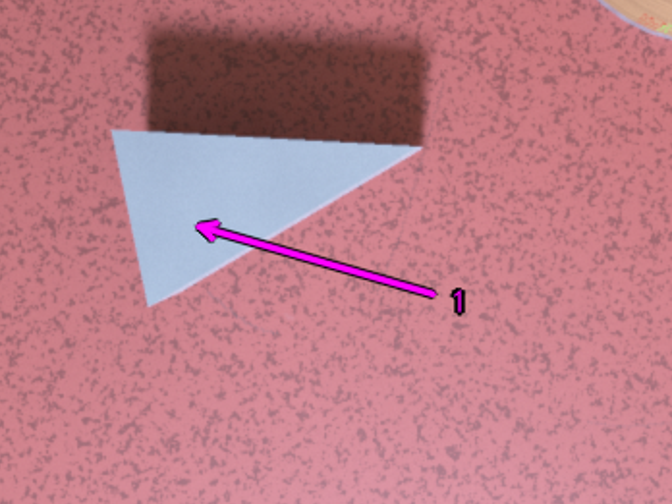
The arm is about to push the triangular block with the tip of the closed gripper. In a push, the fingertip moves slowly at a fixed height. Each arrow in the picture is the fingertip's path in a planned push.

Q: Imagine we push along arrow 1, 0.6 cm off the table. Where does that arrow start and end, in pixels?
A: From (432, 294) to (199, 226)

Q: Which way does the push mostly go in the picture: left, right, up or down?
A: left

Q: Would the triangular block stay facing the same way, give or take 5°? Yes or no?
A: No
